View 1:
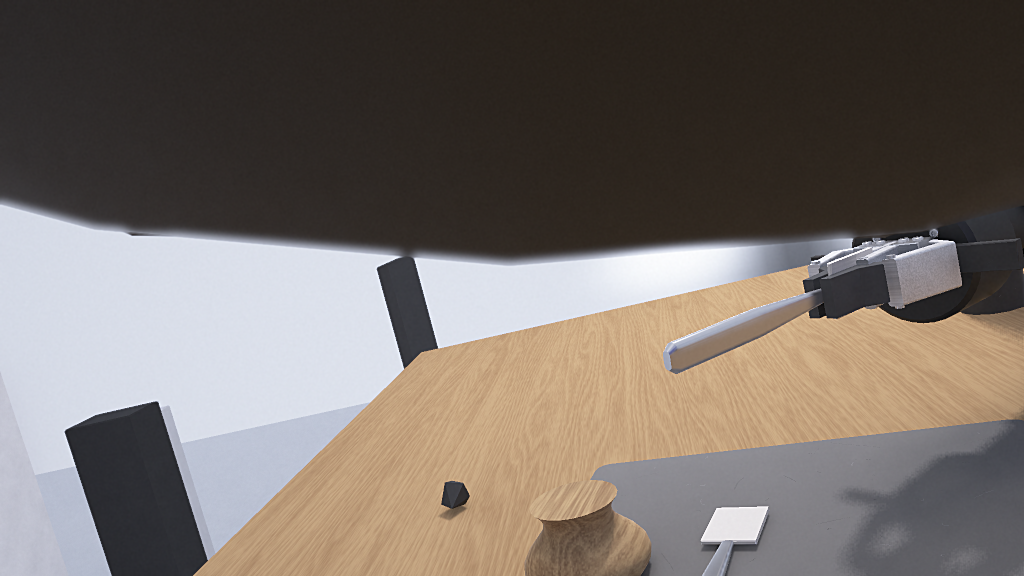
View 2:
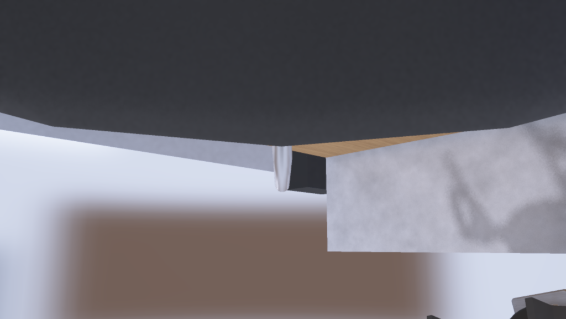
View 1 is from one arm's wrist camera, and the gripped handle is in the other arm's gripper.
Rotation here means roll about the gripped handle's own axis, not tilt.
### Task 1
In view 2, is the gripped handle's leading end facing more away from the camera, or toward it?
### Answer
away
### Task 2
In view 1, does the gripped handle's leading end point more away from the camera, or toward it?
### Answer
toward
